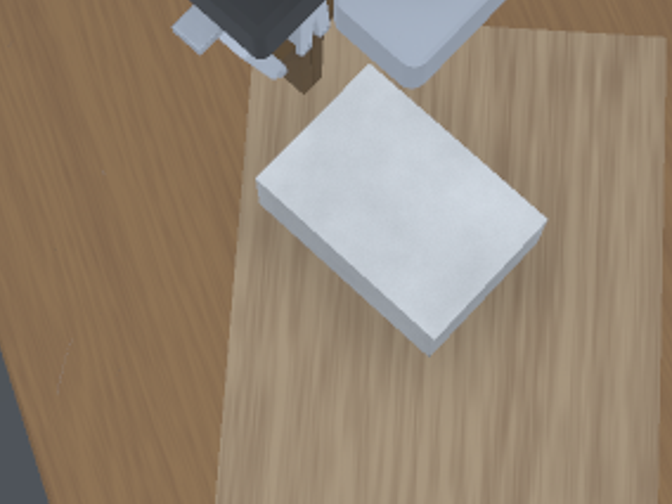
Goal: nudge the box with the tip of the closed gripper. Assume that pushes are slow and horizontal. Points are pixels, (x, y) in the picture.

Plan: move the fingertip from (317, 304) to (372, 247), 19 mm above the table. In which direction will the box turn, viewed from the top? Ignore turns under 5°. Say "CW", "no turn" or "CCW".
no turn
